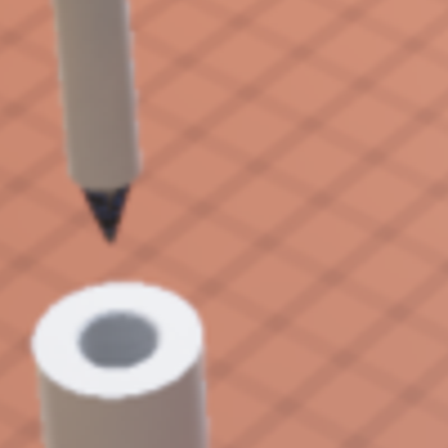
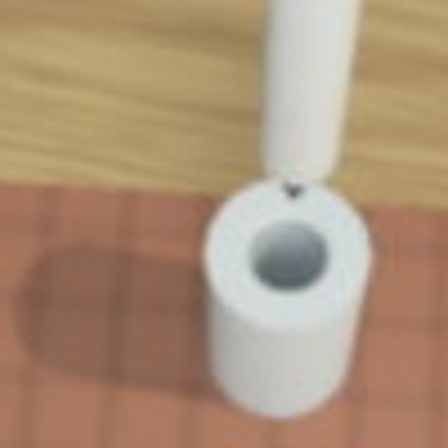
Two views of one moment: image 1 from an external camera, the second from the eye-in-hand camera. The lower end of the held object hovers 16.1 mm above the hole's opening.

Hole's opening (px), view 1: [118, 339]
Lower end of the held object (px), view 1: [110, 242]
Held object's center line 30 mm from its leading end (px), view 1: [94, 53]
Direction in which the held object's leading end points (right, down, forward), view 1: [-0.10, 0.76, 0.65]
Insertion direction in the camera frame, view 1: [-0.10, 0.76, 0.65]
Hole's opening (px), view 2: [287, 253]
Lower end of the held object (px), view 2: [293, 198]
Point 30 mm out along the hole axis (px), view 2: [298, 141]
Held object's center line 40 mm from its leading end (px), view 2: [311, 11]
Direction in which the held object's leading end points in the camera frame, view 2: [0.00, 0.29, 0.96]
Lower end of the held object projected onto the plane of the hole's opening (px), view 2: [288, 254]
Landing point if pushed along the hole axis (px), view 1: [118, 338]
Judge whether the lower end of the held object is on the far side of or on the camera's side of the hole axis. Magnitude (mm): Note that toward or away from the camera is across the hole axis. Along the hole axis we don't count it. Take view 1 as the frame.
Far side, 0.1 mm
